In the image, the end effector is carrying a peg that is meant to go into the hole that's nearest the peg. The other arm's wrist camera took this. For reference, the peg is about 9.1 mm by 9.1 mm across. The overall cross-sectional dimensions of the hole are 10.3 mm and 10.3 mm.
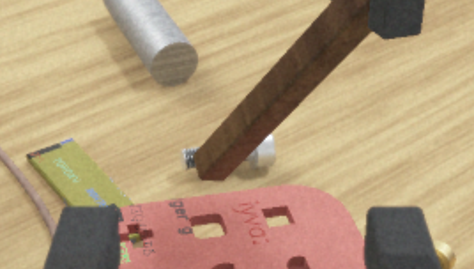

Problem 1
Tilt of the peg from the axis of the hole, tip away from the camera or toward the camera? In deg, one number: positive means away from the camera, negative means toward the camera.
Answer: +15
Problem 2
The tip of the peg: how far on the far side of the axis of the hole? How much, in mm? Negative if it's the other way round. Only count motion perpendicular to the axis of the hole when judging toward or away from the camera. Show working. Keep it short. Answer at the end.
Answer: Tip at (209, 167), hole at (208, 225)
Gap along the axis ≈ 22.2 mm
Pushed straight in, it lands at (206, 224)
Its miss has a component of 1.6 px away from the camera
Scale that way ≈ 2.19 px/mm
Offset = 1.6 / 2.19 = 0.7 mm
Final answer: +0.7
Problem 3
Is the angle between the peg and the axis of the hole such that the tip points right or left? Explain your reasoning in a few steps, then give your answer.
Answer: Tip at (209, 167)
50 mm back along its center line: (304, 66)
If it were straight, that would be at (217, 12)
The difference has a component of 89.2 px right
At about 3.96 px/mm, that's 89.2 / 3.96 = 22.5 mm
Its upper end leans asin(22.5 / 50) = 27° that way, so its tip points left
Final answer: Left
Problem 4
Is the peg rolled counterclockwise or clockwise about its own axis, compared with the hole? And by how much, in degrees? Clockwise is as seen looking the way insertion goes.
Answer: Counterclockwise, 6°
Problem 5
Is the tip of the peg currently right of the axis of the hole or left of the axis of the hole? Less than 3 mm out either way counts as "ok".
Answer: ok
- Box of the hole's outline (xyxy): [188, 212, 229, 239]
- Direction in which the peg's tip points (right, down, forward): [-0.51, 0.44, 0.74]
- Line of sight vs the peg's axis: 44°
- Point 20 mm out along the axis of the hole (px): (211, 175)
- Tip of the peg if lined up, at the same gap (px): (211, 169)
